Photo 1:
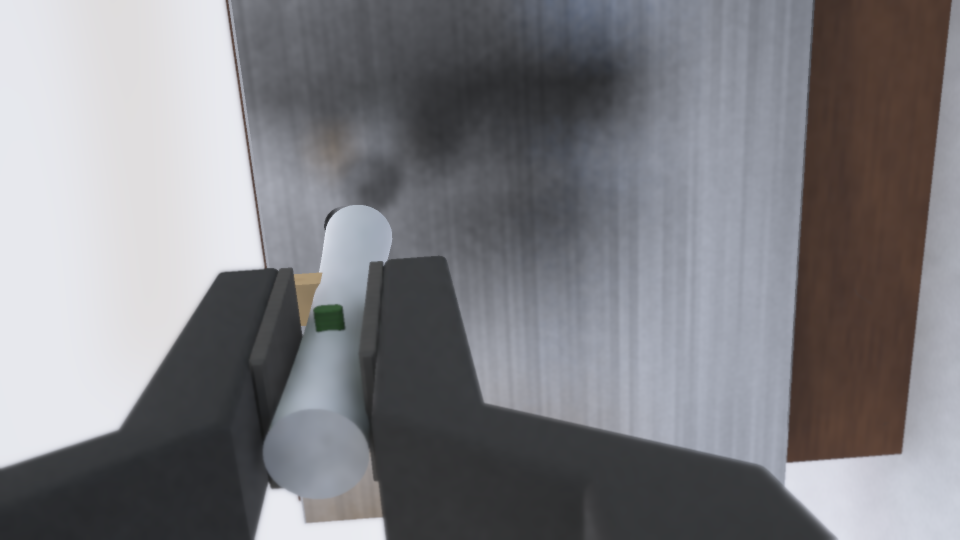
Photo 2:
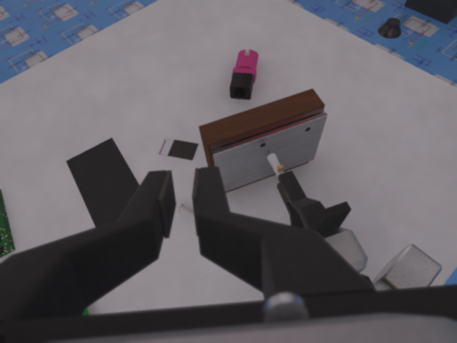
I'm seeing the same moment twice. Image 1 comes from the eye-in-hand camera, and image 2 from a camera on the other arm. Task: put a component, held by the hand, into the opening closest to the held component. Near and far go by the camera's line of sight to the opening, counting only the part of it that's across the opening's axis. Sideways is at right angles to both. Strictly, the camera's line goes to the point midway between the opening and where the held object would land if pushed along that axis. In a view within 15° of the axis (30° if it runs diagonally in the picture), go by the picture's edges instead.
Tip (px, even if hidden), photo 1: (362, 219)
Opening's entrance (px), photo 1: (345, 226)
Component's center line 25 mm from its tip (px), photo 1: (345, 302)
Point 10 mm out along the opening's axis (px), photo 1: (339, 253)
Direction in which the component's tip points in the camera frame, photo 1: [-0.04, -0.38, 0.92]
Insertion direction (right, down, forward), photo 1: [-0.05, -0.36, 0.93]
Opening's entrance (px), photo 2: (263, 145)
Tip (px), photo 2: (268, 151)
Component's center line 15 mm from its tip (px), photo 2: (275, 164)
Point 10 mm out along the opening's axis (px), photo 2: (267, 153)
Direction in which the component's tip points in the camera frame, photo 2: [-0.33, -0.79, 0.51]
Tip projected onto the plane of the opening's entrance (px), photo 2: (265, 146)
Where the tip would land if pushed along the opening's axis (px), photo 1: (364, 205)
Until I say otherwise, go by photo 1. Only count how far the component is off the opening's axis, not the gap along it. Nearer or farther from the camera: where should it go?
farther
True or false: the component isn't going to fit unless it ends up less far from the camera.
False
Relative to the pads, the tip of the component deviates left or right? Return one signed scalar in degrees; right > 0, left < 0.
1
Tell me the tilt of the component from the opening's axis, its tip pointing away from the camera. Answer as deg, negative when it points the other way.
-1
